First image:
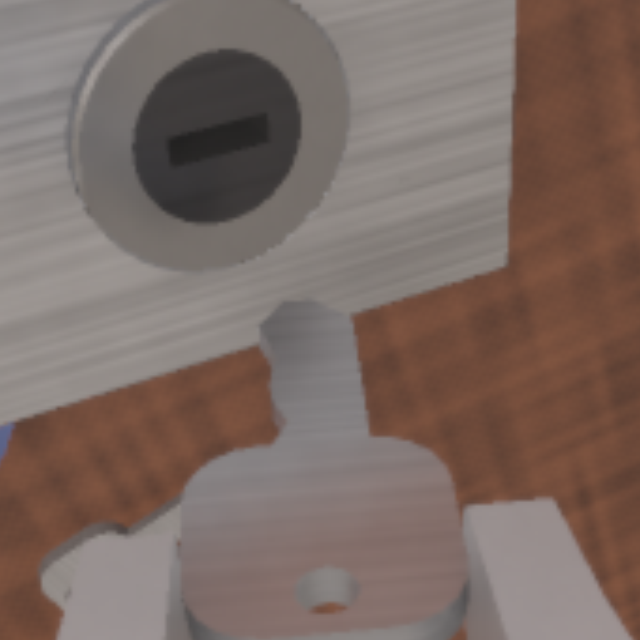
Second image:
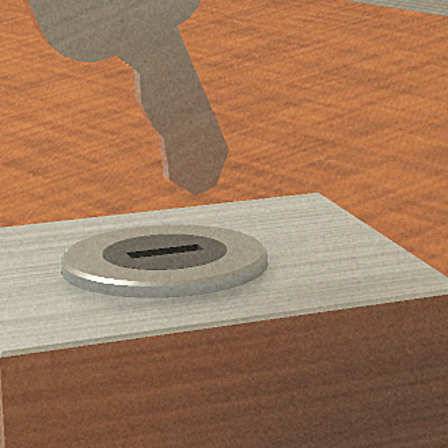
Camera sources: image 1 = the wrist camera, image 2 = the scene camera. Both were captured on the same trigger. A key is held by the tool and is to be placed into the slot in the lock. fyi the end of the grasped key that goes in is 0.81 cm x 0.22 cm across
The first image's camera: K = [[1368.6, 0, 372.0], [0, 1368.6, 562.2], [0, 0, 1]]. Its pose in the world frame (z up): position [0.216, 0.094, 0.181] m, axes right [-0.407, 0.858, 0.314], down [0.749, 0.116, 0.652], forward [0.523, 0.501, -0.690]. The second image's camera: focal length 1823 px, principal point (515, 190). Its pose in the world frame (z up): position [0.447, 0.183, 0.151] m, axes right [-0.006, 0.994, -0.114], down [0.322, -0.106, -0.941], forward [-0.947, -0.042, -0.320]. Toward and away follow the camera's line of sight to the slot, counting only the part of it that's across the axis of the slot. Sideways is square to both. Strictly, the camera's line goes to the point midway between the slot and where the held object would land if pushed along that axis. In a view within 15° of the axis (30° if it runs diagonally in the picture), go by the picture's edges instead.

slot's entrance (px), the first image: (219, 139)
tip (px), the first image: (298, 312)
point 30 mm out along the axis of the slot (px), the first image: (396, 331)
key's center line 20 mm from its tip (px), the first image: (315, 477)
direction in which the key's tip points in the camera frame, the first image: [-0.10, -0.70, 0.71]
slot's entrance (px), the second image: (165, 251)
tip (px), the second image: (202, 188)
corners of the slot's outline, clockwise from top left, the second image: (125, 253), (197, 244), (203, 250), (131, 258)
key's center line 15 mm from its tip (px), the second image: (150, 65)
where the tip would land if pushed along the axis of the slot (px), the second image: (205, 275)
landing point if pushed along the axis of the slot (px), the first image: (249, 254)
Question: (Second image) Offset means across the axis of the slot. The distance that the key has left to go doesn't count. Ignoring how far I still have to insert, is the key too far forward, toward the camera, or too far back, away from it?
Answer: It's too far forward.
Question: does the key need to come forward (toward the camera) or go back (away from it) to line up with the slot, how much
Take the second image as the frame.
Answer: back, 10 mm
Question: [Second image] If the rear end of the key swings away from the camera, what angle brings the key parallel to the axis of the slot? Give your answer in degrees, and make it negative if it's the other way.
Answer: 6.9
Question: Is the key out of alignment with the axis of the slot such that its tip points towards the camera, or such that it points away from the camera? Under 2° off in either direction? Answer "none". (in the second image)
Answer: away
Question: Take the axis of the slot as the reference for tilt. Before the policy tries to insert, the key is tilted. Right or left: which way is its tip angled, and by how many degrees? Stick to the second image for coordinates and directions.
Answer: Right, 20.1 degrees
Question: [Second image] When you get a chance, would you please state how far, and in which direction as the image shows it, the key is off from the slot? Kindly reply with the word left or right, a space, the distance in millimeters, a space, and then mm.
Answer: right 4 mm
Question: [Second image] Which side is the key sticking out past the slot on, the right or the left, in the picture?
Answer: right
